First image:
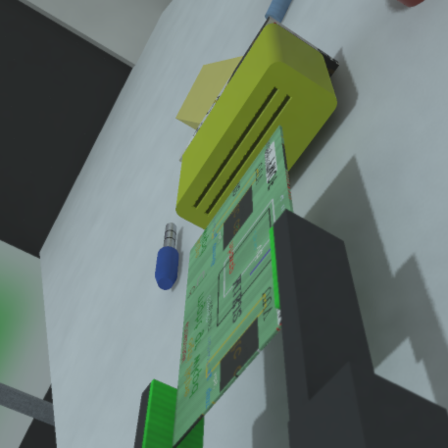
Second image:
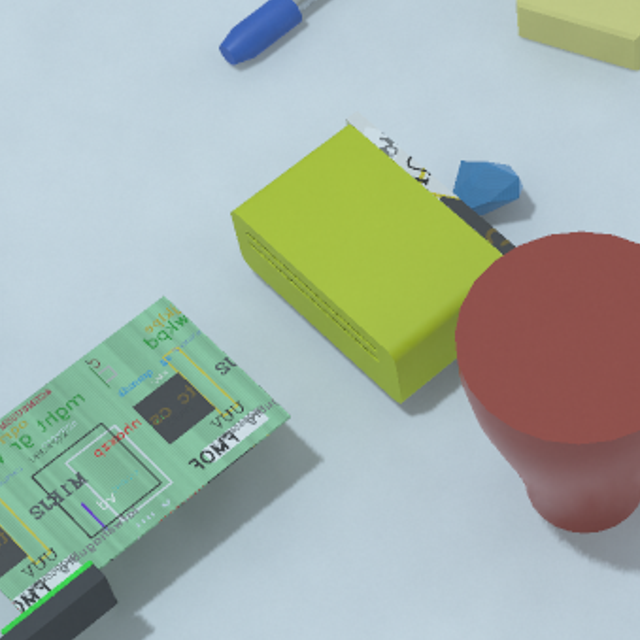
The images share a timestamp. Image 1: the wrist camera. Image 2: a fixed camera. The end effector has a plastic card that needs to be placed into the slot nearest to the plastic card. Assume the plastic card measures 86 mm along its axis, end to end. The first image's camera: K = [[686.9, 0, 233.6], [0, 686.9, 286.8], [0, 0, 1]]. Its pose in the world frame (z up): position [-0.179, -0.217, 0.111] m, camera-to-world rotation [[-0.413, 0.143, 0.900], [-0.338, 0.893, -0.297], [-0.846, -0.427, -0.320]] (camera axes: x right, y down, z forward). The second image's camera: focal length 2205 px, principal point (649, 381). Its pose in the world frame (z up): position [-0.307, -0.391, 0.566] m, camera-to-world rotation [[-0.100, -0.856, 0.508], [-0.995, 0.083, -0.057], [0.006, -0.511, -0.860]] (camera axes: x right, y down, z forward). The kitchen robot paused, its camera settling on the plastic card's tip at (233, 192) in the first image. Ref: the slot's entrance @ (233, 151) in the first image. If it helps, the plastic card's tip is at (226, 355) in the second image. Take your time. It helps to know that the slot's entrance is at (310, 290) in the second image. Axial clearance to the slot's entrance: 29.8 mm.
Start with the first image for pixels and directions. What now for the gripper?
It's lined up and straight, so guide it straight in.
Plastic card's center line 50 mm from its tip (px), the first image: (233, 284)
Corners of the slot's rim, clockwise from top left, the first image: (272, 89), (276, 91), (197, 206), (194, 204)
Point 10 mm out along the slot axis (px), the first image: (233, 164)
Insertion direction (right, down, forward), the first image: [0.00, -0.60, 0.80]
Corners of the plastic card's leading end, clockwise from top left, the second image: (167, 298), (287, 412), (288, 414), (167, 300)
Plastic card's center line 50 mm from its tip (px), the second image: (79, 469)
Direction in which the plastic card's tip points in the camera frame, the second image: [0.71, -0.61, 0.37]
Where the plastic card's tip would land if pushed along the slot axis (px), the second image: (310, 290)
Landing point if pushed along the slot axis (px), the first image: (233, 151)
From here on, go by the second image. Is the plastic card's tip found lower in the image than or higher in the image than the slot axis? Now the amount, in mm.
0.0 mm
